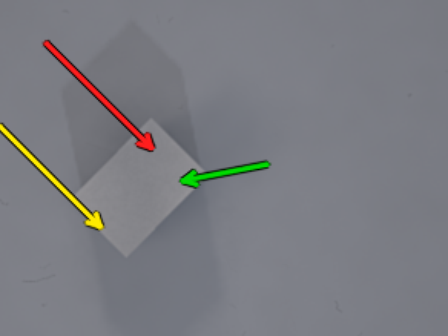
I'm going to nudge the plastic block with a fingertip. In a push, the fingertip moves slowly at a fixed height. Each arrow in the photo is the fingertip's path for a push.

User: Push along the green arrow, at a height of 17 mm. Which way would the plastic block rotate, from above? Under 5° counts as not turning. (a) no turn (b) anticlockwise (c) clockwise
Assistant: a
